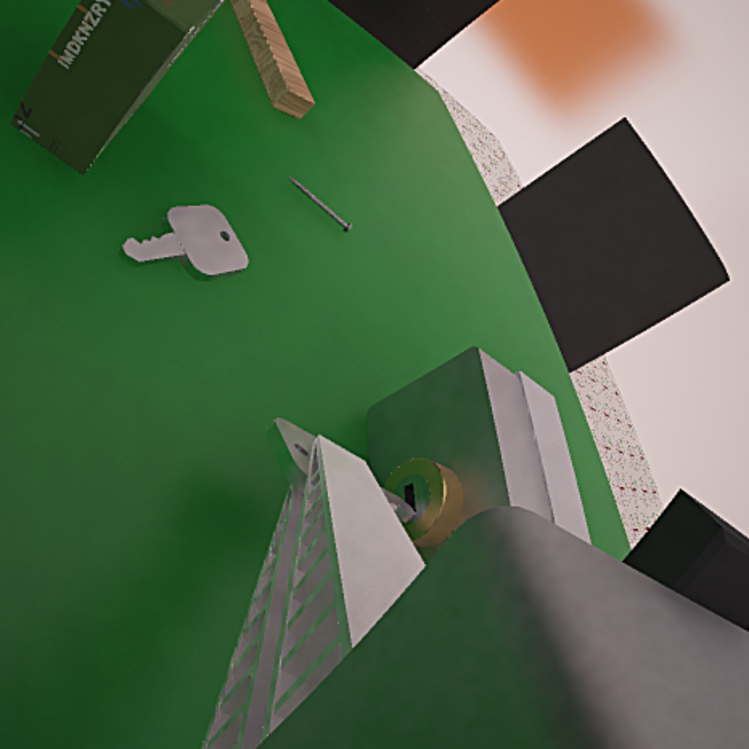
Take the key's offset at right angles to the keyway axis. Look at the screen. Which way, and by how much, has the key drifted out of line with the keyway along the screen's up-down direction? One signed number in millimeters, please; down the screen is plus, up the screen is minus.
+3.8 mm
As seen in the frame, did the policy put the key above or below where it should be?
Below
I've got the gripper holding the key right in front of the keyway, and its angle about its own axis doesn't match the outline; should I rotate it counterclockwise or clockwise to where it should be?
Rotate it 29.7° clockwise.
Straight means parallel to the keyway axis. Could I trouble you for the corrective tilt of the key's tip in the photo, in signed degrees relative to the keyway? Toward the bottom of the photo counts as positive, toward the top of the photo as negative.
-4.6°
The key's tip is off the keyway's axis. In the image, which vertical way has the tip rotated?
Down
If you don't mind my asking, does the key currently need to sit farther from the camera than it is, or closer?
farther
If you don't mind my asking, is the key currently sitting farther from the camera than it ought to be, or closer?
closer
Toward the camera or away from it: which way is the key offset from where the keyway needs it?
Toward
